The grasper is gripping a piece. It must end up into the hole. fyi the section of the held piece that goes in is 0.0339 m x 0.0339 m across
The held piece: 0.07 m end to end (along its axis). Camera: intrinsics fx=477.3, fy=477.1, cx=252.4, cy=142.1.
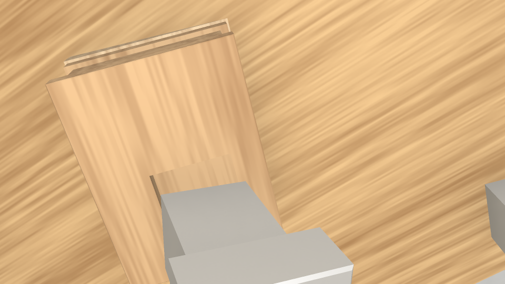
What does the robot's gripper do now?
Tilt the piece's tail end 12.9° left and 2.6° closer to the camera, pivoting on its tip. Roll it 14.2° counterclockwise, as seen from its tail end. Move the piece 4.4 mm closer to the camera. Then guide it straight in.
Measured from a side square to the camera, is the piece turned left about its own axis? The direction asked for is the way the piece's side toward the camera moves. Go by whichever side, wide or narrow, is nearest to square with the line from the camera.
no
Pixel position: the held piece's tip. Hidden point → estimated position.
[204, 224]
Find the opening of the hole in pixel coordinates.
[201, 200]
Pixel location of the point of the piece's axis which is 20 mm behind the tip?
[219, 252]
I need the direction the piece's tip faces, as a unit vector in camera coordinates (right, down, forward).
[-0.36, -0.37, 0.86]
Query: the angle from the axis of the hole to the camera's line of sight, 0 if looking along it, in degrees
28.0
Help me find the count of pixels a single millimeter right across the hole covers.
2.4
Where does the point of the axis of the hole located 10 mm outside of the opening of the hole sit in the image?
[202, 211]
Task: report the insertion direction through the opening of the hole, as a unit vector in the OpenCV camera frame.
[-0.14, -0.36, 0.92]
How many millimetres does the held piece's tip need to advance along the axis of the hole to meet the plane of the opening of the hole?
12.3 mm
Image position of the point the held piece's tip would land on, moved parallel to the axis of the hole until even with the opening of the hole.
[203, 209]
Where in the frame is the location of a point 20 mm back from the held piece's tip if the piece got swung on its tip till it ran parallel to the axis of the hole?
[207, 252]
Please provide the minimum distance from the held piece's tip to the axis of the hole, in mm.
4.4
